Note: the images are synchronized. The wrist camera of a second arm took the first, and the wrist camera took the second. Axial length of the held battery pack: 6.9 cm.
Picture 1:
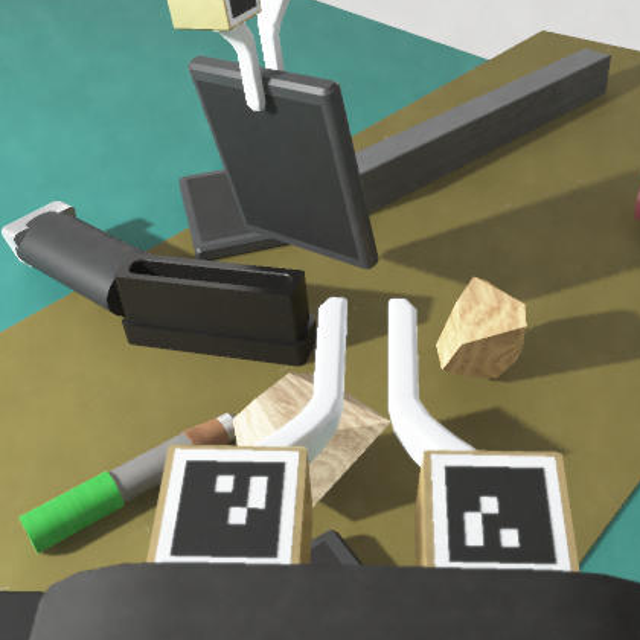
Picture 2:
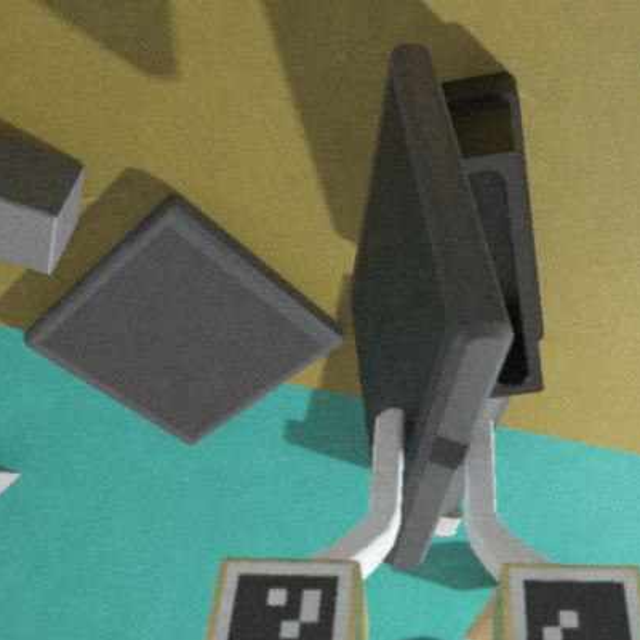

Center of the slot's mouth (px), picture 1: [208, 273]
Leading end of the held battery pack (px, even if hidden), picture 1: [310, 245]
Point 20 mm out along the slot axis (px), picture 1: [198, 225]
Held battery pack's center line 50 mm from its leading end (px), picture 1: [274, 125]
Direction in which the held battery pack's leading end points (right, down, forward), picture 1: [0.18, 0.70, 0.69]
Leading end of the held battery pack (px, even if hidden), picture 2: [384, 187]
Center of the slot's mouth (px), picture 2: [498, 292]
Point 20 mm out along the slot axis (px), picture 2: [503, 352]
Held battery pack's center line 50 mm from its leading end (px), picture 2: [420, 377]
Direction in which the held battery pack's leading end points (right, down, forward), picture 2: [-0.15, -0.79, 0.60]
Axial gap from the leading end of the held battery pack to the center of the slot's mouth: 3.3 mm
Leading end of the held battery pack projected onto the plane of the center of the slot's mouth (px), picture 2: [385, 178]
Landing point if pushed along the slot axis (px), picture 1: [311, 253]
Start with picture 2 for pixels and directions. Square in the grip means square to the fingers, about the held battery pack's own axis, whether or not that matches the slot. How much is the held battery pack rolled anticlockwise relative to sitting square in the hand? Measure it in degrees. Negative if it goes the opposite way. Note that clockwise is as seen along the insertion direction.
-11
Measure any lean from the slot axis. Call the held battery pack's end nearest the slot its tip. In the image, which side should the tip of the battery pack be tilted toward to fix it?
Right
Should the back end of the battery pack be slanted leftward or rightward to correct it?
It should be slanted leftward.
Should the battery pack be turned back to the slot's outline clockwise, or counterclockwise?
counterclockwise
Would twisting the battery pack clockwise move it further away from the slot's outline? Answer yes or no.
Yes
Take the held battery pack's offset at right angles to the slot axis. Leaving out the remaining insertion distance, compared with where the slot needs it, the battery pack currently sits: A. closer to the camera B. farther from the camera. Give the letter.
A
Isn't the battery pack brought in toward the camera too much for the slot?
Yes
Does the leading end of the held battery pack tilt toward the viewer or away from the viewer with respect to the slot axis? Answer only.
Toward
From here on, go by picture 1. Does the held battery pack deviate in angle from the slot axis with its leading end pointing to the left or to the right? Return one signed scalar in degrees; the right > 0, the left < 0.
9
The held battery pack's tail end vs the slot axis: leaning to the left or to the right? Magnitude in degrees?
Left, 9°
